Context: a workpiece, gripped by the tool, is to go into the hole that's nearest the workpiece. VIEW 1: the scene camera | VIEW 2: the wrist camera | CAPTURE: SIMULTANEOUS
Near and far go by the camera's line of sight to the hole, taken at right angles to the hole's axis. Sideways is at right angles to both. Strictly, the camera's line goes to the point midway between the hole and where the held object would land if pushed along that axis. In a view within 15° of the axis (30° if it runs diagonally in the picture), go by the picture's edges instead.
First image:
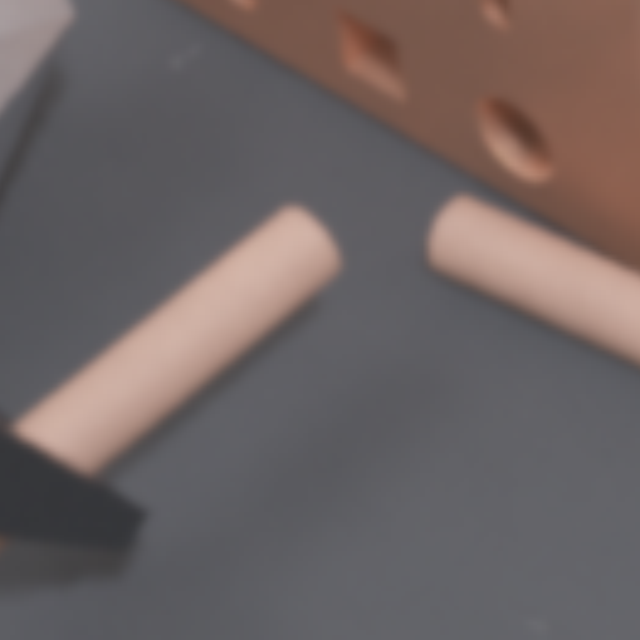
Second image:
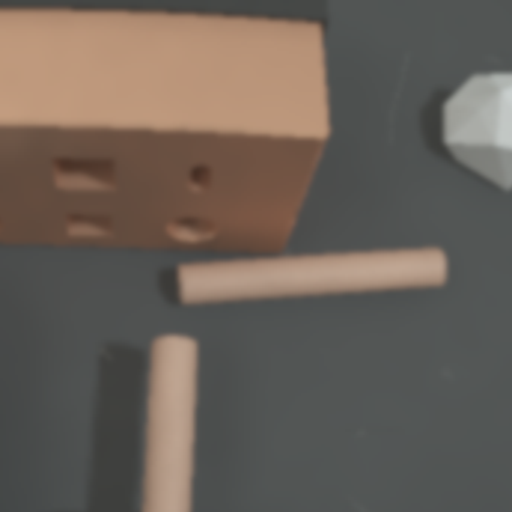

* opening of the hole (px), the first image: (514, 138)
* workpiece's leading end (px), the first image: (310, 241)
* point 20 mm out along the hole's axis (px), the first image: (384, 251)
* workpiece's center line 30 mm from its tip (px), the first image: (90, 420)
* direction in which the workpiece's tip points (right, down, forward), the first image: [0.70, -0.56, 0.45]
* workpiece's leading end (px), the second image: (174, 344)
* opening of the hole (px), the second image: (193, 229)
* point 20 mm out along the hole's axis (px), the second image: (191, 321)
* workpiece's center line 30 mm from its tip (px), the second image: (166, 502)
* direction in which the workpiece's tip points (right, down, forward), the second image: [0.04, -0.94, 0.34]
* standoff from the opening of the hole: 26.5 mm
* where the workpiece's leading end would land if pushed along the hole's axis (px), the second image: (177, 217)
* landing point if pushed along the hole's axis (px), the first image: (486, 91)
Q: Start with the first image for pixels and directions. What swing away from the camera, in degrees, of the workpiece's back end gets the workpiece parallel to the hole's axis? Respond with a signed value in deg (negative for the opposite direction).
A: -1
